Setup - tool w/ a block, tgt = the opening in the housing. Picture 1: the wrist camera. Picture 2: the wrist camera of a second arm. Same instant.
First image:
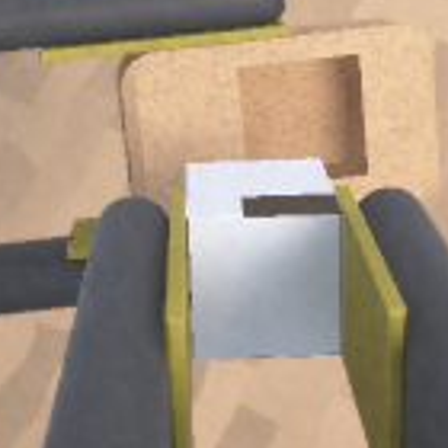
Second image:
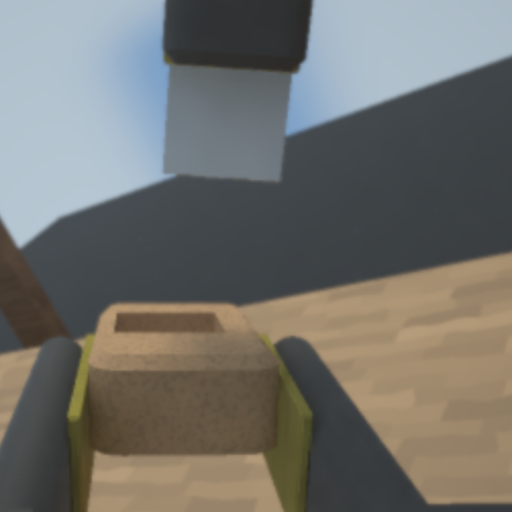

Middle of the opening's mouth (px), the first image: [303, 122]
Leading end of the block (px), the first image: [254, 223]
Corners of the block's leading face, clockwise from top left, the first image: [186, 162], [320, 158], [320, 282], [191, 287]
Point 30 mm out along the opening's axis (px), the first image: [348, 155]
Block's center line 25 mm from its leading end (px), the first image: [265, 287]
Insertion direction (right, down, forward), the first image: [-0.18, -0.22, 0.96]
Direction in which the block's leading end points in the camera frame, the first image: [-0.06, -0.29, 0.96]
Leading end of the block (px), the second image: [219, 171]
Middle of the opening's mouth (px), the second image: [167, 322]
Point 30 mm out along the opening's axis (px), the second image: [168, 170]
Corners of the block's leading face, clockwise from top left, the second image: [166, 161], [268, 168], [279, 182], [162, 173]
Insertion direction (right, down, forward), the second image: [0.00, 0.98, 0.21]
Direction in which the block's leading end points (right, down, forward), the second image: [-0.07, 0.94, 0.33]
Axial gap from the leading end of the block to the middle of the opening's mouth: 29.8 mm
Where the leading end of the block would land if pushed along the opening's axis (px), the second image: [215, 337]
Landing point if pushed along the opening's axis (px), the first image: [224, 180]
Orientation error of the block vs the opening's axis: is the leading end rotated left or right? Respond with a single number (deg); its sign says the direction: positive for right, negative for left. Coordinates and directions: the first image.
+7
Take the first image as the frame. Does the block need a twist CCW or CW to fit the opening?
It needs a 4° twist CCW.
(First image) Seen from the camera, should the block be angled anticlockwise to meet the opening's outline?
Yes
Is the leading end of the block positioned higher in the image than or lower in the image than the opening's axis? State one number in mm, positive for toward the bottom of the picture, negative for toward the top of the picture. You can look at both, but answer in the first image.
+9.7
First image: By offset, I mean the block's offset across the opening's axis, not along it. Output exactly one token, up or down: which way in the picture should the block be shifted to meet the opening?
up
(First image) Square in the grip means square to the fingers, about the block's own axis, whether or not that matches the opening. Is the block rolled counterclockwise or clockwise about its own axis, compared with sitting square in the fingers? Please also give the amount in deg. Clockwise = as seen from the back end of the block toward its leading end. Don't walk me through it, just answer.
0°
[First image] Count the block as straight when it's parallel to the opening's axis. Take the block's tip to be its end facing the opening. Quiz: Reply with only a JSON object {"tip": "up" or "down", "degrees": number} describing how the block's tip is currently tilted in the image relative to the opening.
{"tip": "up", "degrees": 4}
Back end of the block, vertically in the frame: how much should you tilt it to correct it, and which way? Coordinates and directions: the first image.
4°, up
